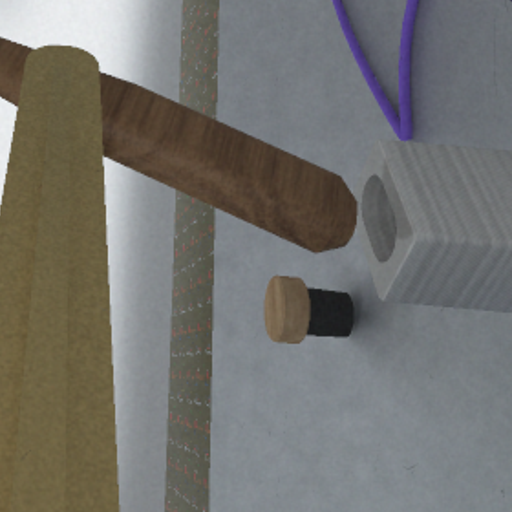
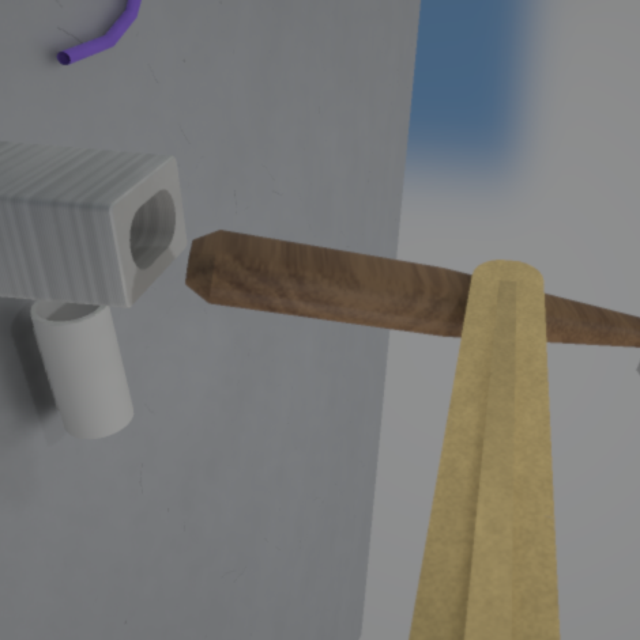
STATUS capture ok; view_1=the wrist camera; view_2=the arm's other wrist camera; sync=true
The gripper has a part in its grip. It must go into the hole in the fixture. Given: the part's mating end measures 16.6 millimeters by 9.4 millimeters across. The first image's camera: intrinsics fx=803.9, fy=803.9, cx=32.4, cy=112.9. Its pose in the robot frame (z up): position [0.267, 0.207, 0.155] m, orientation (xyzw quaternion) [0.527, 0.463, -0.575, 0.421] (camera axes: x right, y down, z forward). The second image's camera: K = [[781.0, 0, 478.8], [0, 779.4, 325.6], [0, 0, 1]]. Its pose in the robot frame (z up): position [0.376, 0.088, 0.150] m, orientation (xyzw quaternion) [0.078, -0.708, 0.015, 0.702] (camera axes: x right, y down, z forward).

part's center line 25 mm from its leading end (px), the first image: (216, 163)
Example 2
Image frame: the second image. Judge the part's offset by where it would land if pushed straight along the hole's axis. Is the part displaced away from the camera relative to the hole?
No
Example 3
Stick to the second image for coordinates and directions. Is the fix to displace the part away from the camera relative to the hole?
Yes
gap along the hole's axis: 7.5 mm
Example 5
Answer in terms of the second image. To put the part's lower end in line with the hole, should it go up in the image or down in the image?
up
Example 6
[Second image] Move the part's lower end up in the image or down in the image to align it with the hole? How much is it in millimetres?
5.0 mm up
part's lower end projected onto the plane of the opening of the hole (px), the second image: (143, 257)
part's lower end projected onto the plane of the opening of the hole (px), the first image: (391, 227)
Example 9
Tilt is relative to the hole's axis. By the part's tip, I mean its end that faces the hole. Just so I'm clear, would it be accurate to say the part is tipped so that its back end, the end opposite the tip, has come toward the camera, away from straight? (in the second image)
No
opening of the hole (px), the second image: (154, 228)
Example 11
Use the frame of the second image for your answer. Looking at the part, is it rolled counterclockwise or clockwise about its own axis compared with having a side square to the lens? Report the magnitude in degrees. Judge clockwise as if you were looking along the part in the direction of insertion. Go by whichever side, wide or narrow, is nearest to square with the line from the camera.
25° counterclockwise
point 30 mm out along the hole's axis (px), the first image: (213, 202)
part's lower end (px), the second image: (189, 261)
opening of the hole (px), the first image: (378, 217)
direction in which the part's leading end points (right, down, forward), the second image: [-0.94, -0.14, -0.32]
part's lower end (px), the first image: (348, 223)
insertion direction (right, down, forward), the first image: [1.00, 0.09, -0.02]
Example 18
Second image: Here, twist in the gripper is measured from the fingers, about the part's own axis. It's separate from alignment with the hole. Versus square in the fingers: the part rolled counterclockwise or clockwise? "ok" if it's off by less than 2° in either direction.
clockwise
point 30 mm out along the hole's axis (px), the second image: (331, 244)
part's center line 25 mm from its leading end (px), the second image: (340, 285)
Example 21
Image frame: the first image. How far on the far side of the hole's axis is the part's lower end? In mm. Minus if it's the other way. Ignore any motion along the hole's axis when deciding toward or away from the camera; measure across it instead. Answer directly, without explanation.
-5.7
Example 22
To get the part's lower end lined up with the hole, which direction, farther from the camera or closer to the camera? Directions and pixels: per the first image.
farther
